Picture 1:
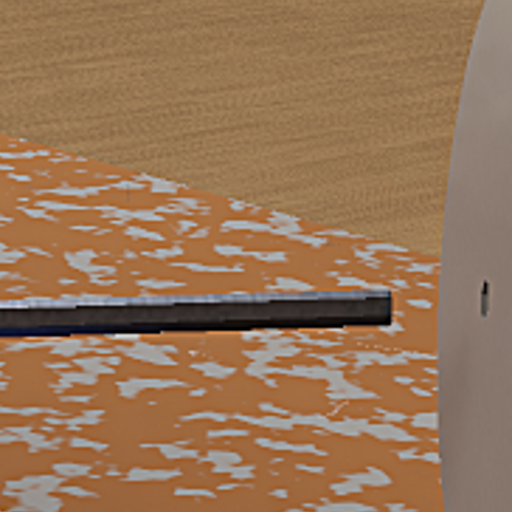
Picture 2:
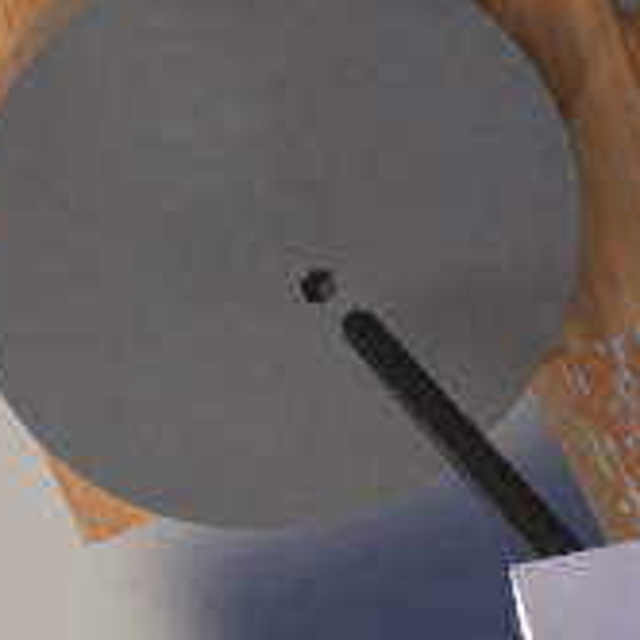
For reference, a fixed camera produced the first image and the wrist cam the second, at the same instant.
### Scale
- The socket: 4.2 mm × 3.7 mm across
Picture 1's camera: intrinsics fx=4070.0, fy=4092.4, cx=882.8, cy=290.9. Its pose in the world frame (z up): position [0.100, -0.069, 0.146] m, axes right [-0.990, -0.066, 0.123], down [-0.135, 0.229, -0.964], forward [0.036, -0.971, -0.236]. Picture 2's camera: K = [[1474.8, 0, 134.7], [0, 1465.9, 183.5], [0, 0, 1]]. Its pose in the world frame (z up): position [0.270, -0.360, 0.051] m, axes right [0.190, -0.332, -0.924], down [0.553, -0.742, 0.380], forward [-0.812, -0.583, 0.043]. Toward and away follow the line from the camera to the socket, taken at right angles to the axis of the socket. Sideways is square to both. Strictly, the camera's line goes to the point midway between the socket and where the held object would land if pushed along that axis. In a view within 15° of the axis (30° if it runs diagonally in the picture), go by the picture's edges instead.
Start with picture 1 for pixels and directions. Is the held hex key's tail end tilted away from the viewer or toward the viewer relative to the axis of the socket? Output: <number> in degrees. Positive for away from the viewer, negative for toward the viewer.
3
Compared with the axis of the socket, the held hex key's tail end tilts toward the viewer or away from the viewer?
away
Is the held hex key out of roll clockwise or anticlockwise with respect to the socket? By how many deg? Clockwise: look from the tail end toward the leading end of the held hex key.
Can't tell exactly from this view: somewhere between 30° clockwise and 1° clockwise. I'd look again from closer, or from another side.
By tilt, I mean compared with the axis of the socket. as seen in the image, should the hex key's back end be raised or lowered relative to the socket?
it should be raised.
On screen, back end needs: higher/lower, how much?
Higher, 5°
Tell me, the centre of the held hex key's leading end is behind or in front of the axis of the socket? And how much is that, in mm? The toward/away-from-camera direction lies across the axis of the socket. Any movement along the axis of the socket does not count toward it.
1.8 mm behind
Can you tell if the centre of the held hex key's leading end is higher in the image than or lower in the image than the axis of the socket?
lower
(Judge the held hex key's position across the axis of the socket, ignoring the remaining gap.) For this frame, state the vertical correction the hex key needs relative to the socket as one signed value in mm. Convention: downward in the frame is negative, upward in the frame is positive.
+1.2 mm
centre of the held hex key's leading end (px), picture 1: x=391, y=307
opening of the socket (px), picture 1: x=484, y=300
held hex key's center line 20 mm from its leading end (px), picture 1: x=190, y=313
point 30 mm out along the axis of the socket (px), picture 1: x=185, y=284
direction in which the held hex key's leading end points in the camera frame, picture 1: [0.97, -0.03, 0.24]
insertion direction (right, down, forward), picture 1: [0.96, 0.05, 0.28]
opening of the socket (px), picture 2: x=319, y=286
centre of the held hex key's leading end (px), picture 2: x=357, y=324
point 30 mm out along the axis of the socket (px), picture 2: x=386, y=407
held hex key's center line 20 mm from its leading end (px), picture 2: x=428, y=406
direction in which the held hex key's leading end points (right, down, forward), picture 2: [-0.17, -0.27, 0.95]
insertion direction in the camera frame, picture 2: [-0.07, -0.28, 0.96]
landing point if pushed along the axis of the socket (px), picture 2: x=338, y=291
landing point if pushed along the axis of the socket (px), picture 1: x=481, y=312
